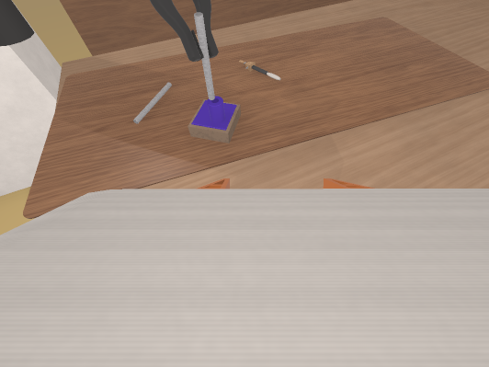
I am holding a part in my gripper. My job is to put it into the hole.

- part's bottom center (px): x=211, y=97
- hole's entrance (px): x=215, y=100
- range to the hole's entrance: 22.1 cm
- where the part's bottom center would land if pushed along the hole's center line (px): x=211, y=98
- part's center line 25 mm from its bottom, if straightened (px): x=207, y=74
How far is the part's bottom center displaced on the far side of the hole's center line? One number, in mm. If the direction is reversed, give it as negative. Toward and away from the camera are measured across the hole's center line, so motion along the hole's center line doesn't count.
3.5
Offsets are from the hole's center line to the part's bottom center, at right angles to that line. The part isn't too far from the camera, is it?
Yes, it is.
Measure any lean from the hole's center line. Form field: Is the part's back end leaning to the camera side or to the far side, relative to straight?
The back end leans 5.8° to the camera side.
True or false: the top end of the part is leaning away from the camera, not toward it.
False
